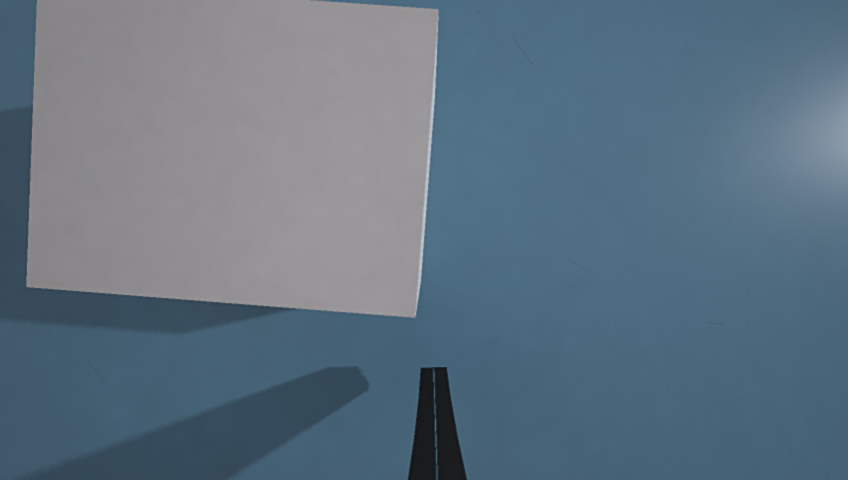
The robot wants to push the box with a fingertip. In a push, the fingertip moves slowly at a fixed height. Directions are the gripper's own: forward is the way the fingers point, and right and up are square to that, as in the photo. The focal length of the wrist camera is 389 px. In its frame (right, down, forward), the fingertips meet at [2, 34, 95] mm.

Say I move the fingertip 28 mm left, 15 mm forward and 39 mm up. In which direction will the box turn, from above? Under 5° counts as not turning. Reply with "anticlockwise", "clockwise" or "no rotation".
anticlockwise

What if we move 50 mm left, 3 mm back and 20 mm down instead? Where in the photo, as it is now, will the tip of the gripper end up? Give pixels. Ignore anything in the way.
[244, 449]
